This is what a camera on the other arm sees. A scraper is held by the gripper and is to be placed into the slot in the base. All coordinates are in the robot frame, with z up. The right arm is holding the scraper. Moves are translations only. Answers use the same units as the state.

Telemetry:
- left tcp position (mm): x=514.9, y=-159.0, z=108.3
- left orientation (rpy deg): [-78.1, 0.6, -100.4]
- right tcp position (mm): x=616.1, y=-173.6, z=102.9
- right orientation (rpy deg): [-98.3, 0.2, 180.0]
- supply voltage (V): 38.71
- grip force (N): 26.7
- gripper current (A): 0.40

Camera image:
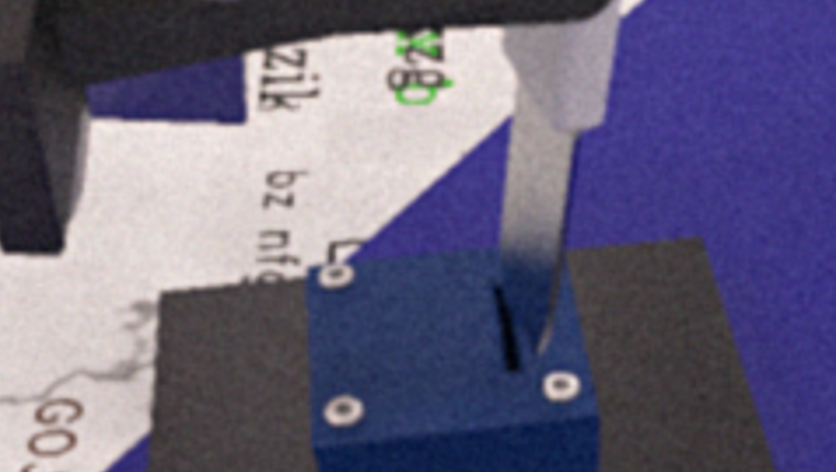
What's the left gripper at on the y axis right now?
-159.0

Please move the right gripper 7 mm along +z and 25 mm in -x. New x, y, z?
x=591.1, y=-173.6, z=109.9

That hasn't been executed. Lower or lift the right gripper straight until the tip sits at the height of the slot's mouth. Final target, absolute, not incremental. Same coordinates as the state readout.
x=616.1, y=-173.6, z=97.9
